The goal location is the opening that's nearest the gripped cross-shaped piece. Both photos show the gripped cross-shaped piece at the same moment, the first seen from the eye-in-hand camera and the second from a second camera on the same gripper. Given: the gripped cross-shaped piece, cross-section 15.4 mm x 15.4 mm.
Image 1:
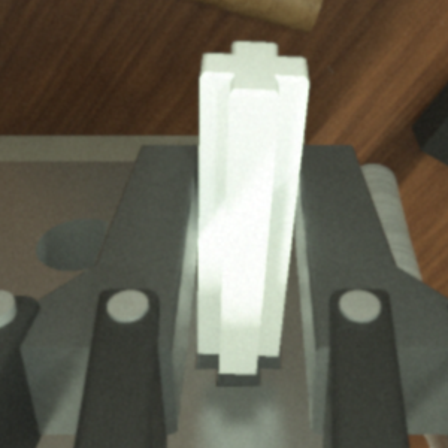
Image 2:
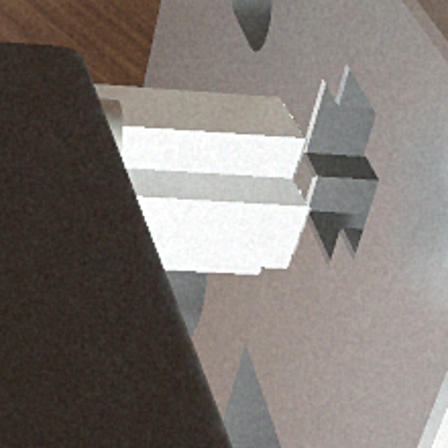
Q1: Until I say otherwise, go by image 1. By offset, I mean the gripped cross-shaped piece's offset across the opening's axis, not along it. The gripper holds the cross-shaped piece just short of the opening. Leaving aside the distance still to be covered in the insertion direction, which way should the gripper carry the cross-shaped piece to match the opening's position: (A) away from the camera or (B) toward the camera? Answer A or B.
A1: A

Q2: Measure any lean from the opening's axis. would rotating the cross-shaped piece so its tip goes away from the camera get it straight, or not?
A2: no

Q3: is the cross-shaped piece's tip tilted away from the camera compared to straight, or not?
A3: yes

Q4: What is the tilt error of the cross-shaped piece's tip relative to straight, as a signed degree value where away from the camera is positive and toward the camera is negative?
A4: +5°

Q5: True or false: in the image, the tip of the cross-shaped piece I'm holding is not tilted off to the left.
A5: False

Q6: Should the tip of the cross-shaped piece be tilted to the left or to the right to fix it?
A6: The tip should be tilted to the right.
